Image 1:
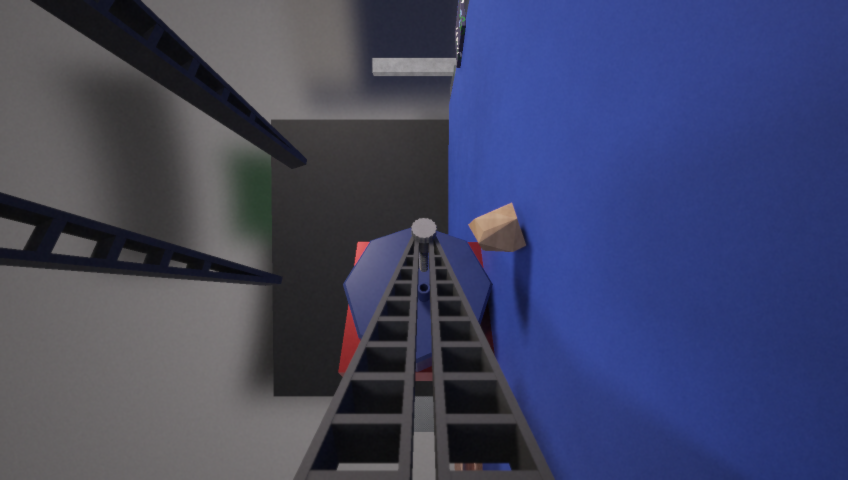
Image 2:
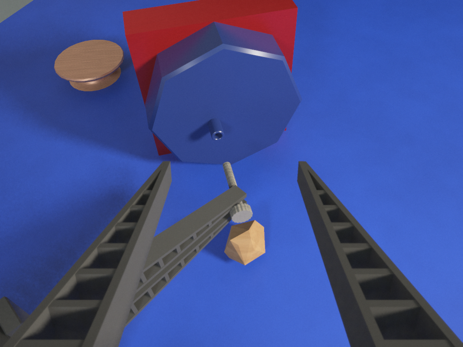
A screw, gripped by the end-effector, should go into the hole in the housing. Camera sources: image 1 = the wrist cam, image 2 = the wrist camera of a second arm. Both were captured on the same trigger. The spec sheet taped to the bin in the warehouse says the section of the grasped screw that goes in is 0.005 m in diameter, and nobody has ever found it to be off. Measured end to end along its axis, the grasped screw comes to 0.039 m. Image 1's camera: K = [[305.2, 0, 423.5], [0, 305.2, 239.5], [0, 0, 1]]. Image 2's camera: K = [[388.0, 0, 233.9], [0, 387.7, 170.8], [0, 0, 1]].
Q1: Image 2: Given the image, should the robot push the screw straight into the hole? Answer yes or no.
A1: Yes. It's lined up and straight, so slide it straight in.
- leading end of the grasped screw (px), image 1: (424, 268)
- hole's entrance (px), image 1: (423, 287)
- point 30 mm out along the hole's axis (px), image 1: (423, 263)
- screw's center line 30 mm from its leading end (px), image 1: (424, 238)
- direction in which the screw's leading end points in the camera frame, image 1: [0.00, 0.57, 0.82]
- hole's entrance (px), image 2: (218, 136)
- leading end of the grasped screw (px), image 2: (226, 164)
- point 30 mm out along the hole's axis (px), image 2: (228, 170)
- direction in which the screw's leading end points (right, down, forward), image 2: [-0.24, -0.75, 0.62]
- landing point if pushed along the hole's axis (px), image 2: (217, 136)
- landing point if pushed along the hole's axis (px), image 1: (424, 287)
